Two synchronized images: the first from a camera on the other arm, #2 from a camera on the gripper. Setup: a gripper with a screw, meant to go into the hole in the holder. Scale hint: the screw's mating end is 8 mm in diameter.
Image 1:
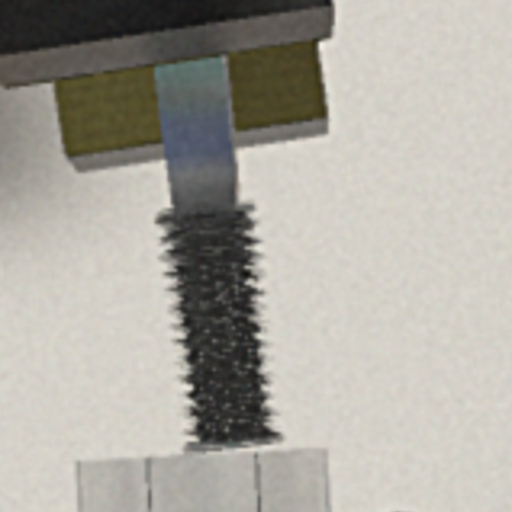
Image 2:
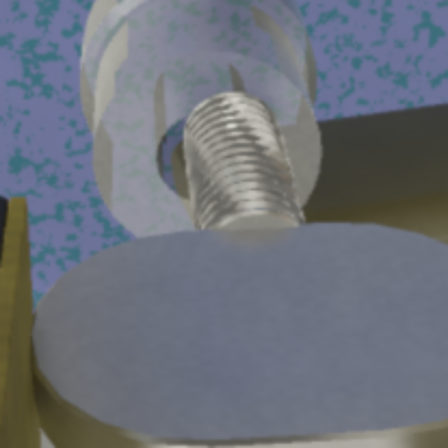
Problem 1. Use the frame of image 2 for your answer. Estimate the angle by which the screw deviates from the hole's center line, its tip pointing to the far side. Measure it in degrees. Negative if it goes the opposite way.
-4

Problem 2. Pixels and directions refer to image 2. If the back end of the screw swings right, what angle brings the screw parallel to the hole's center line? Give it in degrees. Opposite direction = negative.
-1

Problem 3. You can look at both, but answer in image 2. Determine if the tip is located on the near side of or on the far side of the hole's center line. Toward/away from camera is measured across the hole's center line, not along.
near side
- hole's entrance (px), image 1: (201, 454)
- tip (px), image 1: (234, 447)
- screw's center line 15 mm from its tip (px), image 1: (210, 245)
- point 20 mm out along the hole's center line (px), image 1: (187, 187)
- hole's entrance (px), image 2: (206, 158)
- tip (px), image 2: (230, 132)
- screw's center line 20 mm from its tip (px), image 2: (259, 276)
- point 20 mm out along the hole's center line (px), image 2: (221, 289)
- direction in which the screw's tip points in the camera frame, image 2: [-0.03, -0.57, 0.82]
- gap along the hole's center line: 0.4 mm
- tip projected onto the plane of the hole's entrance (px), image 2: (230, 130)
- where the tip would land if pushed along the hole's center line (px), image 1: (234, 452)

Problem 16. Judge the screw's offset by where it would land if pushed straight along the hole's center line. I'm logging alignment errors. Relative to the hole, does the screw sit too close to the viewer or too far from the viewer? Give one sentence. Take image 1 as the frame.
It sits too close to the viewer.
